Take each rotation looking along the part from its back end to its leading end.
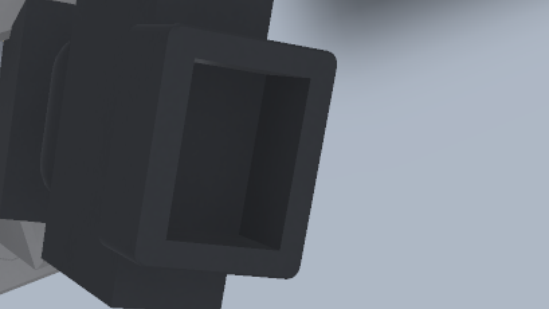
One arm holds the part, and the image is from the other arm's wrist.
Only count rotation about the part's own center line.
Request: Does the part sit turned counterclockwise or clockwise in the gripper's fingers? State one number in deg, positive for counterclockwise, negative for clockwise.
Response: 25
